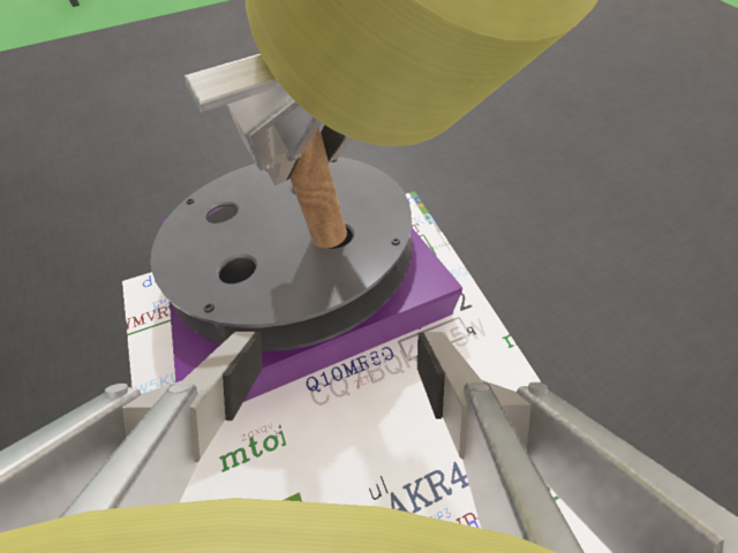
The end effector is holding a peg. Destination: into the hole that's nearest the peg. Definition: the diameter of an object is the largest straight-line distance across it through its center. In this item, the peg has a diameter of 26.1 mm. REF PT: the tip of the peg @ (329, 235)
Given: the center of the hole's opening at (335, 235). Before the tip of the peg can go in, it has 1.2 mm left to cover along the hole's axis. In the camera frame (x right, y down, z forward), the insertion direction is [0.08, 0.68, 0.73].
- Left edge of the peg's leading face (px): (312, 239)
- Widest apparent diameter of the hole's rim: 35 px
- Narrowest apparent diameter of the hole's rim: 22 px
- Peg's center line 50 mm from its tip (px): (311, 178)
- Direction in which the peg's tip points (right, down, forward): [0.15, 0.65, 0.74]
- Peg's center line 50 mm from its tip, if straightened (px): (317, 176)

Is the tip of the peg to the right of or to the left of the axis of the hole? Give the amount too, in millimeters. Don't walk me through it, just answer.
Left, 4.2 mm

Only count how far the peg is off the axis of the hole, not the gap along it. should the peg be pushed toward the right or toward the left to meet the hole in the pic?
toward the right

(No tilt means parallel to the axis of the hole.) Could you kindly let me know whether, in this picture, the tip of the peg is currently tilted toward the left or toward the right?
The tip is tilted toward the right.

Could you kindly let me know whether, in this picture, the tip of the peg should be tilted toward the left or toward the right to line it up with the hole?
The tip should be tilted toward the left.
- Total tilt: 5 degrees
